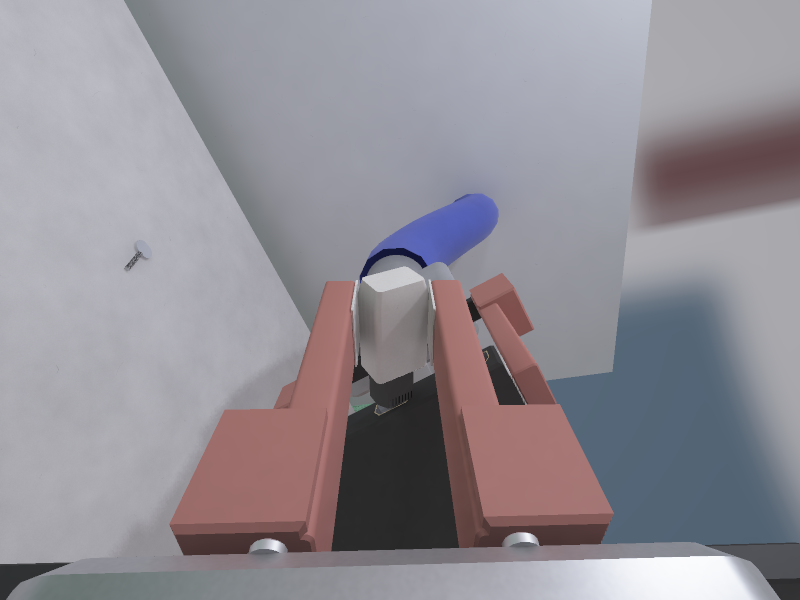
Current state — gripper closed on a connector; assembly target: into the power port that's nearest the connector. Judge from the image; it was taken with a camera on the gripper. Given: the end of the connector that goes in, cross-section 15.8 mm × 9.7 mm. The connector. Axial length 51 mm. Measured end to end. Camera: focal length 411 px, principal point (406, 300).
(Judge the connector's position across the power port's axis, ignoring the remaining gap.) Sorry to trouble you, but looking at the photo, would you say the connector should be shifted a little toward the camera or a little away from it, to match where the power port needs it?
away
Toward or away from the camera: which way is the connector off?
Toward the camera
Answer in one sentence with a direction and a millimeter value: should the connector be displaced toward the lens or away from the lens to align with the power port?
It should be displaced 4.6 mm away from the lens.
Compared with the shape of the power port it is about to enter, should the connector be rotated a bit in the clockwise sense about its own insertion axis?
Yes
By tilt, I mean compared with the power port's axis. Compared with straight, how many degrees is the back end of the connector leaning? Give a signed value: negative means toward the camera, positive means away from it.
-27°
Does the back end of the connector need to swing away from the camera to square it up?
Yes
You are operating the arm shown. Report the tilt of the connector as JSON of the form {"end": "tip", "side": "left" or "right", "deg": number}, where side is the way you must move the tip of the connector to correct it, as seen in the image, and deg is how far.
{"end": "tip", "side": "right", "deg": 22}
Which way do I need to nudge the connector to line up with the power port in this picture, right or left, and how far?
Left, 1.5 mm
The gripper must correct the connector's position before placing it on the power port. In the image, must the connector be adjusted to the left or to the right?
To the left
